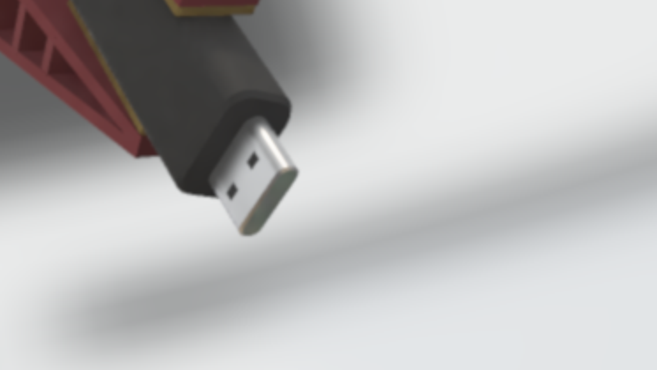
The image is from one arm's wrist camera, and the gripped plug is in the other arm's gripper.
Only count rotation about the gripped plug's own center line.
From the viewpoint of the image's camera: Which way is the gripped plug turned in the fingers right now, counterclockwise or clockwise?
Clockwise
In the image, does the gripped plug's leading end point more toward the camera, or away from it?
Toward
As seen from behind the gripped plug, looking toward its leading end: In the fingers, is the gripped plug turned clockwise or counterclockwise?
Counterclockwise
